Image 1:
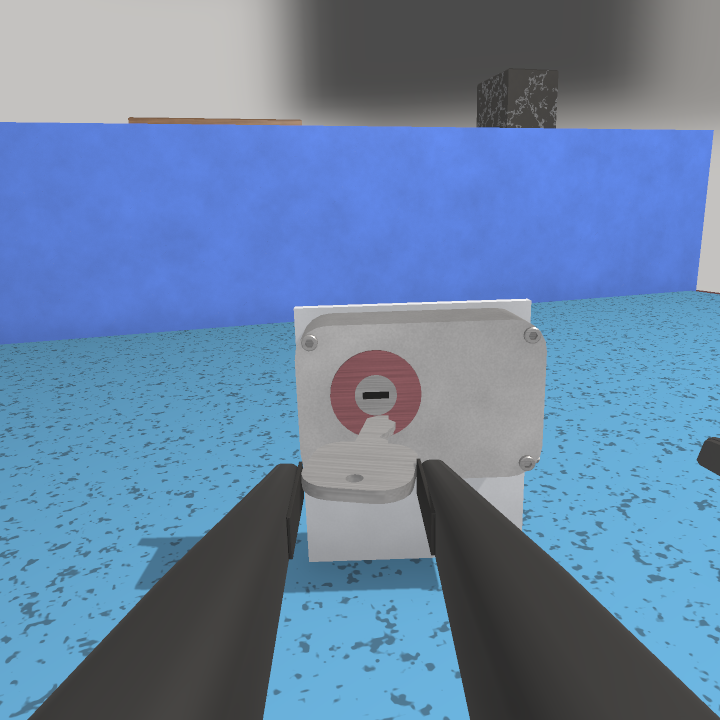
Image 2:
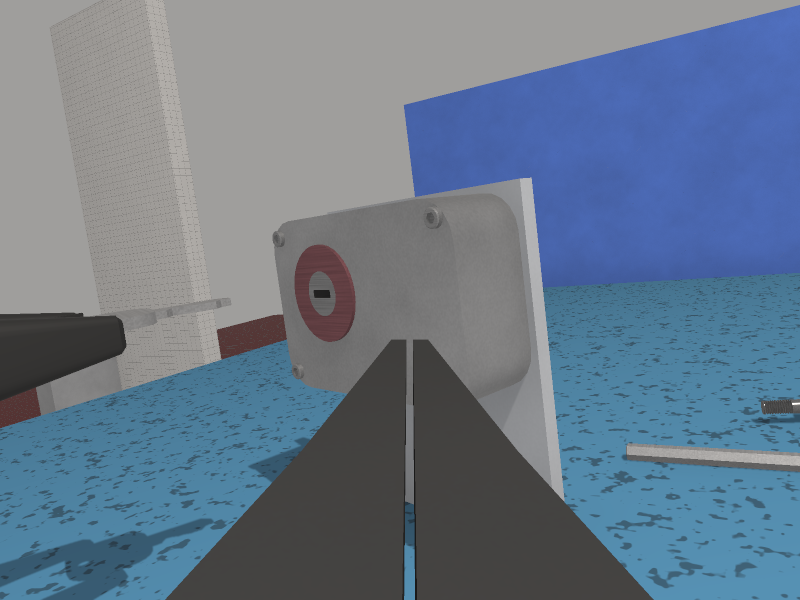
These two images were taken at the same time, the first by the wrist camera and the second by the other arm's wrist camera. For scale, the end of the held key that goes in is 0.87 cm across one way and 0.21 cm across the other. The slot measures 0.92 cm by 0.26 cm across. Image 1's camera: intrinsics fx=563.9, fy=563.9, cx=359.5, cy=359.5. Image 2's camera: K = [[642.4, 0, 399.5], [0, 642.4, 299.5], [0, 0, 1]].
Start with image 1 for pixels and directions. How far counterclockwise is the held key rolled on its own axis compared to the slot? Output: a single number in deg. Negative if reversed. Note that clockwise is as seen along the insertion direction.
-1
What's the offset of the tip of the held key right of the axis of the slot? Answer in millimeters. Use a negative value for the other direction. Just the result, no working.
1
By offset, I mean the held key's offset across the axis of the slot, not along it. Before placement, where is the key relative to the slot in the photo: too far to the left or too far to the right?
It's too far to the right.
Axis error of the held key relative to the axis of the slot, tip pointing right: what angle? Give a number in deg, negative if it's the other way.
12
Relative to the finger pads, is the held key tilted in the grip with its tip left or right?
Right
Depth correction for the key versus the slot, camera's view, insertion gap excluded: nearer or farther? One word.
farther
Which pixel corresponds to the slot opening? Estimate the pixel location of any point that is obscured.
[375, 395]
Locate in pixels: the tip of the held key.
[383, 418]
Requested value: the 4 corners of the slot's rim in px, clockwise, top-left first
[362, 392], [389, 391], [389, 398], [362, 399]
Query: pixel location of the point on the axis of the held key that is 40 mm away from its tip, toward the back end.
[356, 481]
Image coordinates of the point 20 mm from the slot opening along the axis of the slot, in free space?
[378, 414]
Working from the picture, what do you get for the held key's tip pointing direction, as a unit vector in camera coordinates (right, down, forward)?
[0.20, -0.25, 0.95]
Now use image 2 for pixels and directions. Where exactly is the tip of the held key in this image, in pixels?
[229, 301]
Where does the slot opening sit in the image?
[321, 293]
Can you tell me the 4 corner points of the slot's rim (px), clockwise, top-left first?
[313, 290], [329, 289], [330, 297], [314, 297]
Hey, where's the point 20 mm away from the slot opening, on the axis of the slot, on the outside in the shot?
[268, 304]
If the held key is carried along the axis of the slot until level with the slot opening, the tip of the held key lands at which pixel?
[322, 284]
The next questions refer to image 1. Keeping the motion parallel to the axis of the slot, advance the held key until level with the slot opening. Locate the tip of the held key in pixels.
[378, 386]
